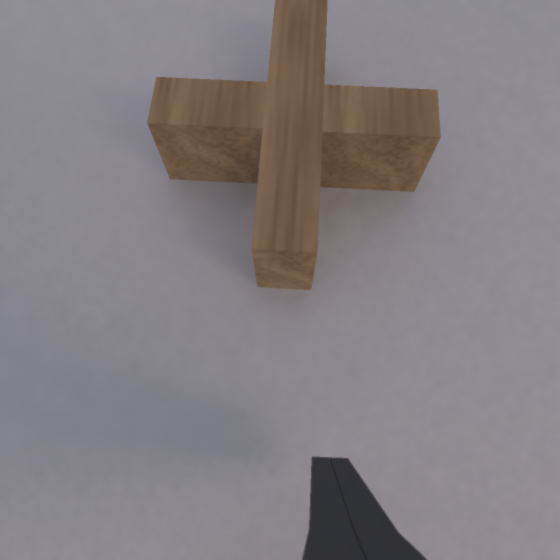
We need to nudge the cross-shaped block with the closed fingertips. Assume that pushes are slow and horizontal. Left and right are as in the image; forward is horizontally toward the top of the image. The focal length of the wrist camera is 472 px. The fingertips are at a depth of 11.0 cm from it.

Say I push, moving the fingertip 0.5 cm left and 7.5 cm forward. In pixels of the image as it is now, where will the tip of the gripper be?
[299, 204]

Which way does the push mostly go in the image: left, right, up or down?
up

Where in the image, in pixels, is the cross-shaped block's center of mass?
[293, 137]

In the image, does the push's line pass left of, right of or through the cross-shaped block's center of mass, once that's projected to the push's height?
Through it

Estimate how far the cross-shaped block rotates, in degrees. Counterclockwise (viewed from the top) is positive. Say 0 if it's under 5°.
0

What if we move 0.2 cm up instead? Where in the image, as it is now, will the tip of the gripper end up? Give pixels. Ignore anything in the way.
[328, 485]
